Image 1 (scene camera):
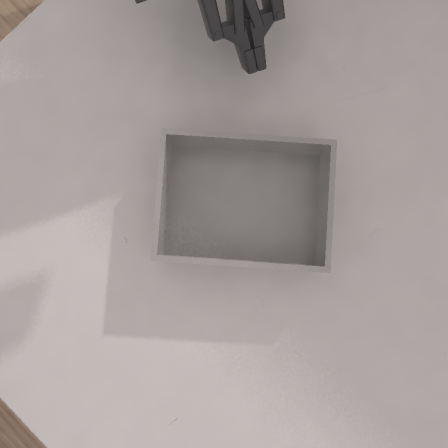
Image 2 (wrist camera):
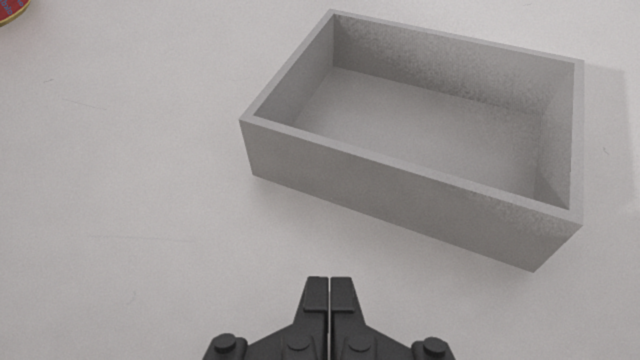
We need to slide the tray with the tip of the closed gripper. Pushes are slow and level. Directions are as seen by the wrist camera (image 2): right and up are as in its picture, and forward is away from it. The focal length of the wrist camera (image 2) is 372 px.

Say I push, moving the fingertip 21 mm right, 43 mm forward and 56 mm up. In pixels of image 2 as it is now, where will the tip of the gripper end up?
(377, 136)

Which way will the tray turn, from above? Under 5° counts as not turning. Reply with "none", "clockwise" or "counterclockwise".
clockwise
